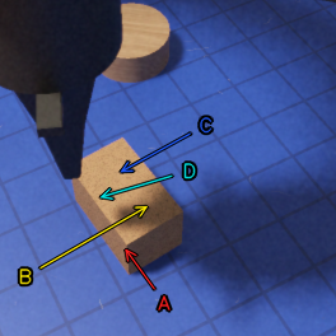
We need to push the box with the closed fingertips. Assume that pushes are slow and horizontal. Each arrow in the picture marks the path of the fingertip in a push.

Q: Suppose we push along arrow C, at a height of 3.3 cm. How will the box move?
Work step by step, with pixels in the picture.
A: The push goes from (190, 133) to (121, 171).
In the picture, it goes mostly left.
The center of mass is at (125, 205). Projected to the push's height, it's at (124, 192).
The push's line passes above the center of mass.
Pushing left, above the center of mass, turns it counterclockwise.
Answer: It slides, and turns counterclockwise by about 20° (seen from above).
